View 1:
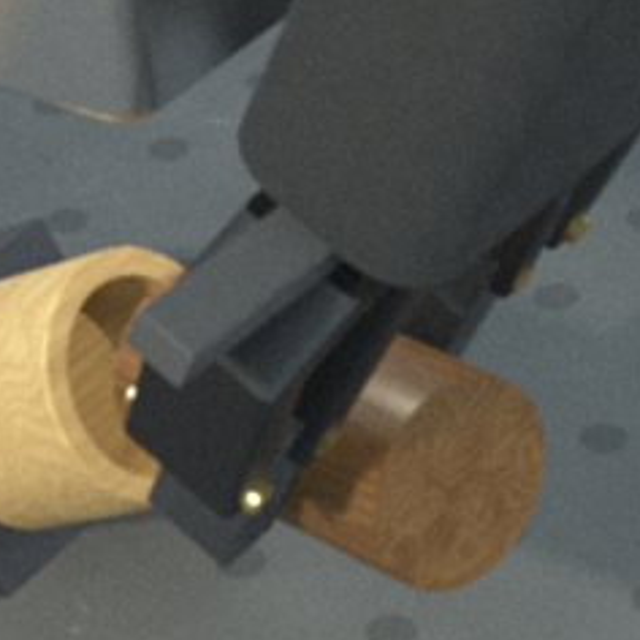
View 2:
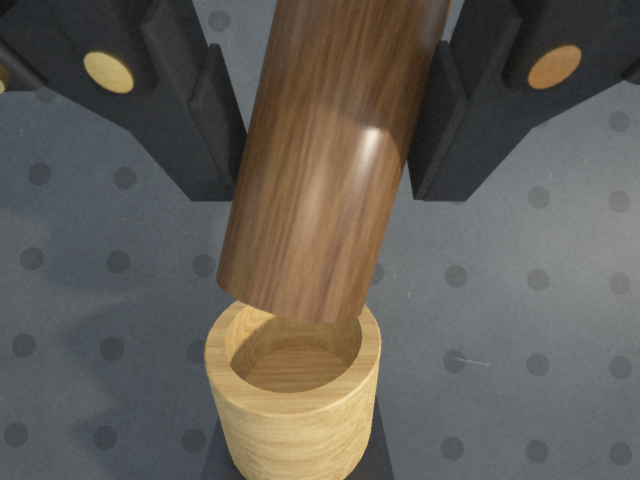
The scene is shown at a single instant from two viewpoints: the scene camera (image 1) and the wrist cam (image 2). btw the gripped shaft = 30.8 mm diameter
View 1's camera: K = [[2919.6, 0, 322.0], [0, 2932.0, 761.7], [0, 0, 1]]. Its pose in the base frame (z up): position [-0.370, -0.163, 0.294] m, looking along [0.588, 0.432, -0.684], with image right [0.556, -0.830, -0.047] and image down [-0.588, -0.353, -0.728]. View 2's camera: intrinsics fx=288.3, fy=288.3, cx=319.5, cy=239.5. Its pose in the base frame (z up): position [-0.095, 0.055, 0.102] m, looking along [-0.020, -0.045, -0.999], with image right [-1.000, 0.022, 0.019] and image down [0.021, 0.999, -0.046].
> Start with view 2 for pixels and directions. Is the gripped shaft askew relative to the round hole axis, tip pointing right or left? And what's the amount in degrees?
Left, 18°
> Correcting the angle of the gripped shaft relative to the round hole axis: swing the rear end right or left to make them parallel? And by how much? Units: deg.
Left, 18°
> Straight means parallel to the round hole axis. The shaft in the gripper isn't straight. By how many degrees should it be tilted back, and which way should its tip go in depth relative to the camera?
18°, tip away from the camera
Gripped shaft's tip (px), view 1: (198, 363)
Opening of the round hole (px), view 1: (145, 376)
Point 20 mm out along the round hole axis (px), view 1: (234, 354)
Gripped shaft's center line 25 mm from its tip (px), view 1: (302, 412)
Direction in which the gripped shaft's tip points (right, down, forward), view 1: [-0.63, -0.37, 0.69]
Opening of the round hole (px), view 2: (294, 330)
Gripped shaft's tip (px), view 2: (291, 288)
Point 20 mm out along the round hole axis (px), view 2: (289, 255)
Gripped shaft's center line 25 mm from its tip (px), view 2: (321, 171)
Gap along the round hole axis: 12.0 mm
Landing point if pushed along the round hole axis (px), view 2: (294, 330)
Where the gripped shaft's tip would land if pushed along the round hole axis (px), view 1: (146, 376)
